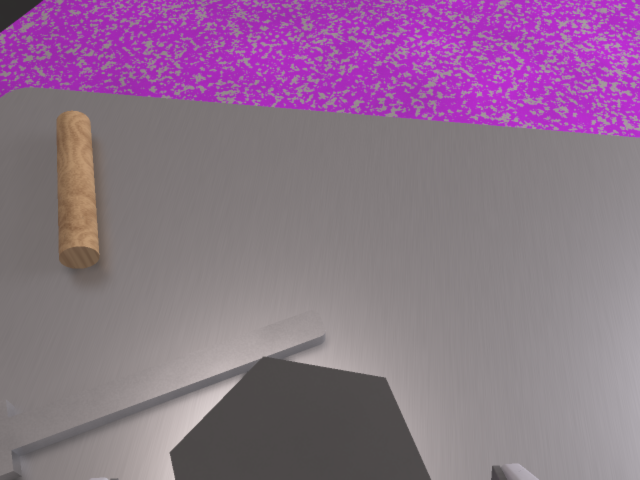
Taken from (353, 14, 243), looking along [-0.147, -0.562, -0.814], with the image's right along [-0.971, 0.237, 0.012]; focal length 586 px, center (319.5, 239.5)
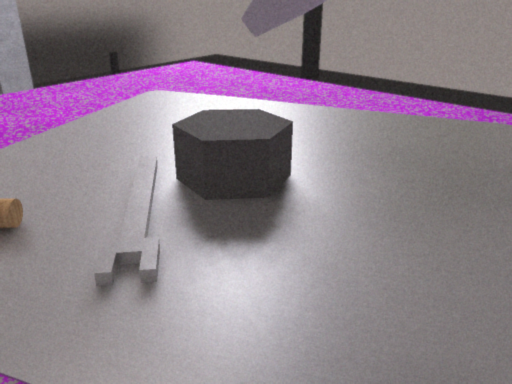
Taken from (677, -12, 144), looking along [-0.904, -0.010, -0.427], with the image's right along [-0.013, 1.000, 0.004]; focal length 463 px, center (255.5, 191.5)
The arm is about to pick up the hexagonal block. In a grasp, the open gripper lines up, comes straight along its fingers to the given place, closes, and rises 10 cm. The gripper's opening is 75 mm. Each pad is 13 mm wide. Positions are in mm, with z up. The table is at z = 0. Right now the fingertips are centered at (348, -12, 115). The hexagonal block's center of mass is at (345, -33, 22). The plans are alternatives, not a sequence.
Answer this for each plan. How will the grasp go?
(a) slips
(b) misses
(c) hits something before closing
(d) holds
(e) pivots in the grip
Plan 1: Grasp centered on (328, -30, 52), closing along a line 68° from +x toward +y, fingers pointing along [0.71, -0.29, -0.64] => b
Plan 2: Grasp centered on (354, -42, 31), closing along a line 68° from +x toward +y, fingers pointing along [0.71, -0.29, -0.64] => c
